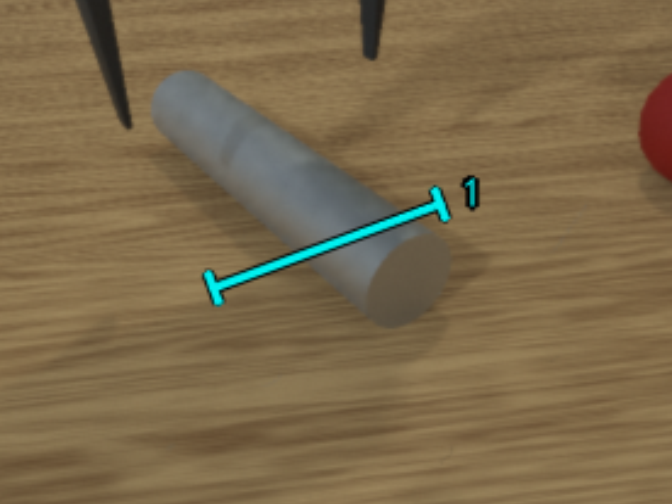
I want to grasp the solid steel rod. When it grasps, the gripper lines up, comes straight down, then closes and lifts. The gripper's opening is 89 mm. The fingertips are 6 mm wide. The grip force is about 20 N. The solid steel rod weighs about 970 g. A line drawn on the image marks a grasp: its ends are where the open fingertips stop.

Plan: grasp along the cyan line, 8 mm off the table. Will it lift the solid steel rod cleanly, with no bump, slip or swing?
No.
